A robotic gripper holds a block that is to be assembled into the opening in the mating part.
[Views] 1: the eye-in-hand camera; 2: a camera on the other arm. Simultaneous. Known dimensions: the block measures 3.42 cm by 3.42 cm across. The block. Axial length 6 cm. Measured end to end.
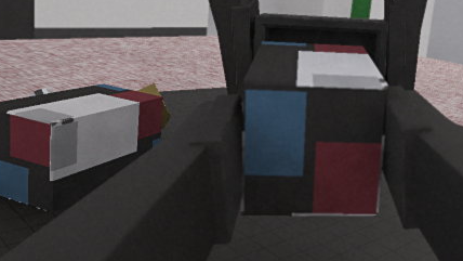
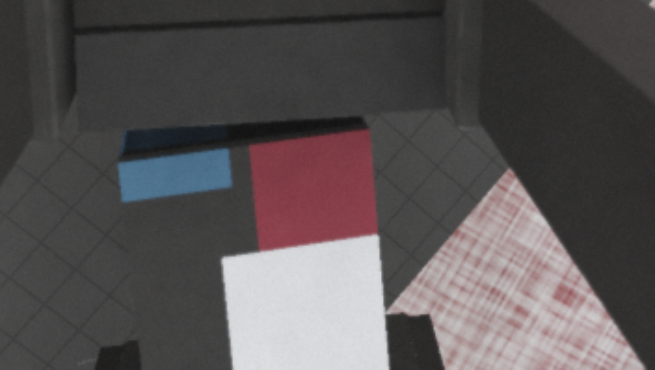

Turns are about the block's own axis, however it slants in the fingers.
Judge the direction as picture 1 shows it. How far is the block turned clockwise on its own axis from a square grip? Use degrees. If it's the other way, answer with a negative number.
+5

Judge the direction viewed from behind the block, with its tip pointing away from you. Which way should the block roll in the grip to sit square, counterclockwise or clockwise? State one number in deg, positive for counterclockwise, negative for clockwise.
+5

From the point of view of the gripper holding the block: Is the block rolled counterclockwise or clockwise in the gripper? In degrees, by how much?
clockwise, 5°

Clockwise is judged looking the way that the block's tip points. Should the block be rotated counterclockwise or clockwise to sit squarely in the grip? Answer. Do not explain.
counterclockwise
